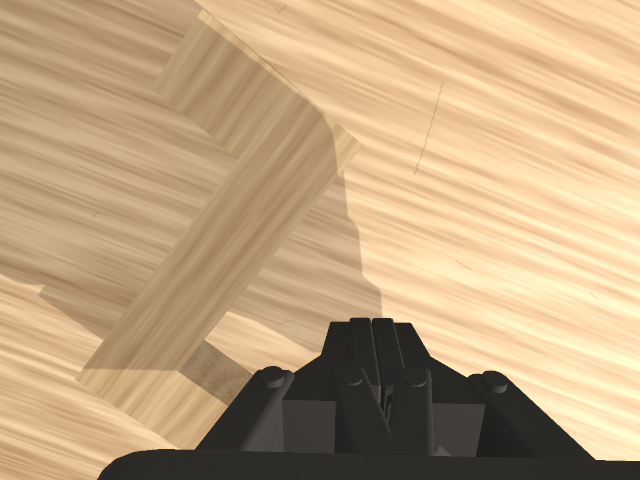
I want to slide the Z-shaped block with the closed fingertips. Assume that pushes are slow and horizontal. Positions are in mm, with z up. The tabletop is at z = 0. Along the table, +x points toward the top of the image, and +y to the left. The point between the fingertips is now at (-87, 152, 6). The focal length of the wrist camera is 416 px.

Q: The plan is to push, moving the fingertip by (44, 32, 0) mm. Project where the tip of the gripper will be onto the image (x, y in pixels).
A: (233, 172)

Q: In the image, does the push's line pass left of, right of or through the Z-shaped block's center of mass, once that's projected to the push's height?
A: Right of it

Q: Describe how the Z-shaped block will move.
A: It slides, and turns counterclockwise by about 30° (seen from above).
